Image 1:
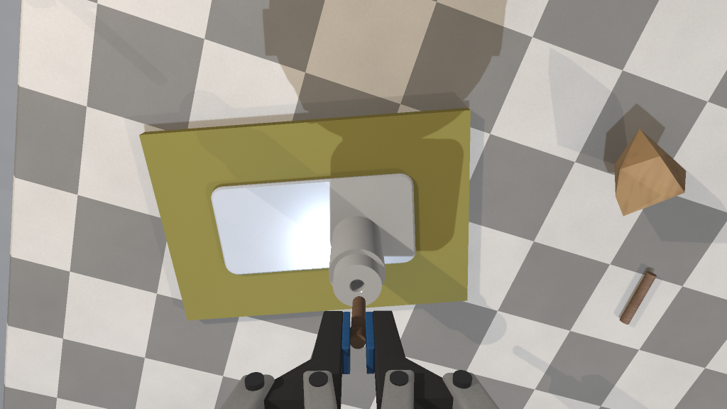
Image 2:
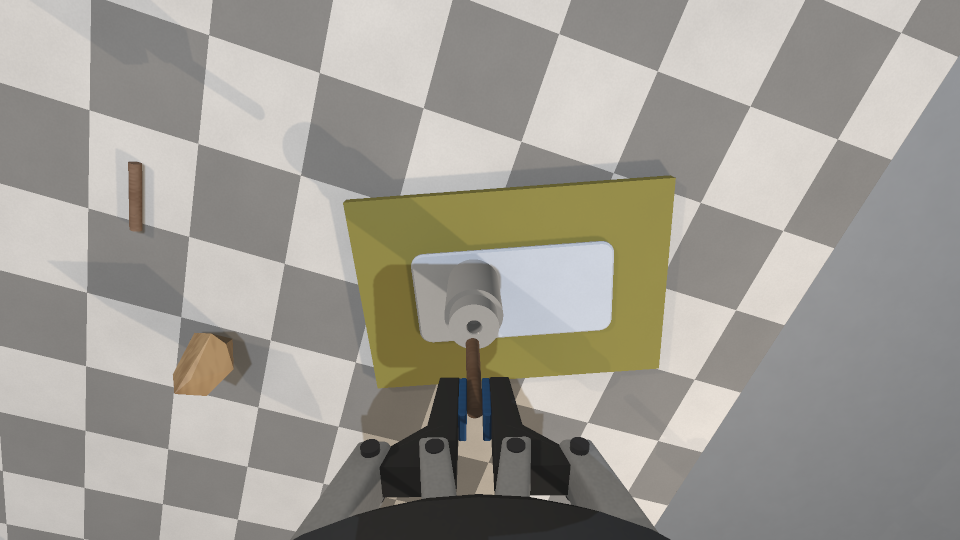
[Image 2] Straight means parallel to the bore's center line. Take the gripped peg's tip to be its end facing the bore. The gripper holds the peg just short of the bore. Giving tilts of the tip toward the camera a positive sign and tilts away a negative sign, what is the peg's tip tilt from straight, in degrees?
+12°
